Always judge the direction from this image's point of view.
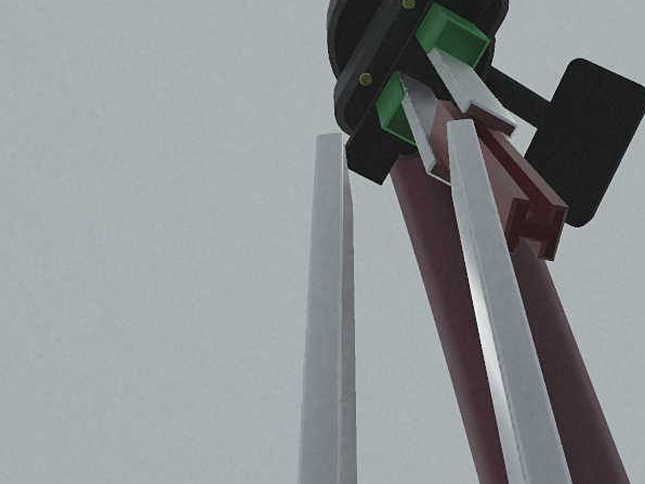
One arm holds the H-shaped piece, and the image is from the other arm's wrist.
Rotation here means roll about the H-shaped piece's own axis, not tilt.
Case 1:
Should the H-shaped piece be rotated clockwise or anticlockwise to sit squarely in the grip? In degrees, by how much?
17° clockwise
